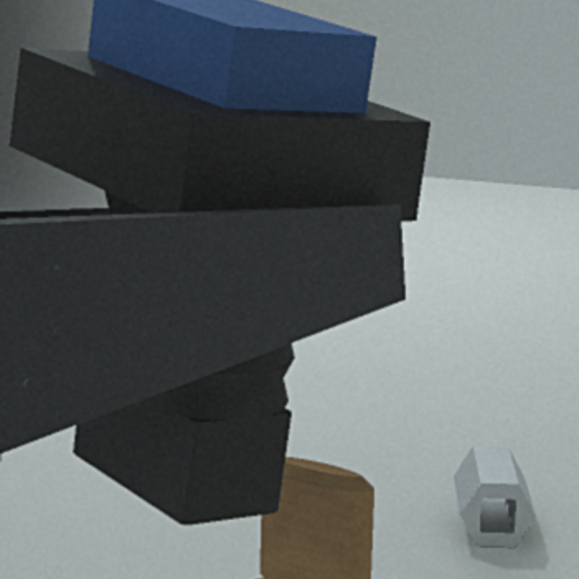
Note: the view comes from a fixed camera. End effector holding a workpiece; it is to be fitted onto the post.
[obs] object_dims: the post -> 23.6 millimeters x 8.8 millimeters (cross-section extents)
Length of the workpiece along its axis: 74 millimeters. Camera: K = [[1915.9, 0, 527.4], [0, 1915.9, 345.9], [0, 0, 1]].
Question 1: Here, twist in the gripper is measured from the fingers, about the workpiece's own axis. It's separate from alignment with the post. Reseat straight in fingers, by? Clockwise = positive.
-12°
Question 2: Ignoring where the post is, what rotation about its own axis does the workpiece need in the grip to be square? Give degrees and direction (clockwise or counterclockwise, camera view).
12° counterclockwise
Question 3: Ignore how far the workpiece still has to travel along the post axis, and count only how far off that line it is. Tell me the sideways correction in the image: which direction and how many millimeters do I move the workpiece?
Right, 23.0 mm
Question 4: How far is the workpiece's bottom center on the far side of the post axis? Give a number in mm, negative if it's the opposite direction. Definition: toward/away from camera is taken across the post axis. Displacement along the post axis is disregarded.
-22.2
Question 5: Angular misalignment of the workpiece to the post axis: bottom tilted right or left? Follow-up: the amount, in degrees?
6° left
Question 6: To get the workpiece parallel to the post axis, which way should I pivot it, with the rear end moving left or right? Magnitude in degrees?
6° left
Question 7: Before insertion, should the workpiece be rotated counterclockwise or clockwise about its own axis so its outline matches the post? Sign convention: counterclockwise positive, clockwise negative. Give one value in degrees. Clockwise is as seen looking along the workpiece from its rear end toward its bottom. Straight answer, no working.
13
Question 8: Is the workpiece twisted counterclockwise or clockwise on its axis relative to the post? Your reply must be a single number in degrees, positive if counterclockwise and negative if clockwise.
-13
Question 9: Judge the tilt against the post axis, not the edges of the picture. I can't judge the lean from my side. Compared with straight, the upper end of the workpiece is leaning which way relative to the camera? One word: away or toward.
toward
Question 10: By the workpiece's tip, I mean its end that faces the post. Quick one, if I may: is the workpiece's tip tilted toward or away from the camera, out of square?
Away
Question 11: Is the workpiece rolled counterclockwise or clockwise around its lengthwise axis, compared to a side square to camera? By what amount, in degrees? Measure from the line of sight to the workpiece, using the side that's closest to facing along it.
35° counterclockwise
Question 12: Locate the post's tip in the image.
(318, 466)
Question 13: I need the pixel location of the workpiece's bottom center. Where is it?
(173, 482)
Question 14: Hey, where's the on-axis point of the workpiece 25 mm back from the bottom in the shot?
(193, 328)
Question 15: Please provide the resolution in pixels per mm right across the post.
6.0
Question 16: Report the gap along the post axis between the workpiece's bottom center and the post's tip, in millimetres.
2.9
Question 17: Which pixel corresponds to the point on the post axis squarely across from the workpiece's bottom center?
(318, 449)
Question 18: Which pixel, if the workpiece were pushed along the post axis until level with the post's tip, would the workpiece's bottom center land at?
(173, 500)
